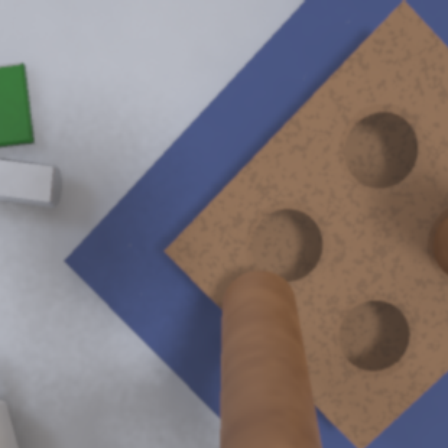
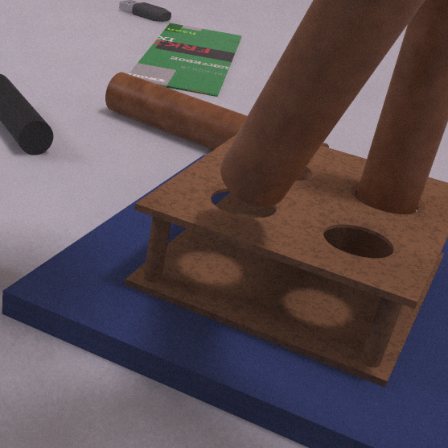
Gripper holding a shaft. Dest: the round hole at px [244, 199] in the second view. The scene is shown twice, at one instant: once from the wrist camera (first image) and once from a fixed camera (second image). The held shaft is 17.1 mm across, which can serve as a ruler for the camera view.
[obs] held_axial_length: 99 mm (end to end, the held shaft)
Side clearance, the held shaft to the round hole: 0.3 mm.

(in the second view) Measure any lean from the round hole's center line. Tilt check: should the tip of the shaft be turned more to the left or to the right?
right
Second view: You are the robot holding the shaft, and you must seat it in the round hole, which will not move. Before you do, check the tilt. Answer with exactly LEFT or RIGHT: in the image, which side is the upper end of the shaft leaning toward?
RIGHT
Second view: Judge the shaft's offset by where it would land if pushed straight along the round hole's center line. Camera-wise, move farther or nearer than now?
Farther
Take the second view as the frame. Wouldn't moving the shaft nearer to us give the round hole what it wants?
No
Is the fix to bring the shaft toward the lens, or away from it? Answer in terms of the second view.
Away from the lens, 16.5 mm.
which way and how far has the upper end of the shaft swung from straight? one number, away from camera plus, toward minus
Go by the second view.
-24°
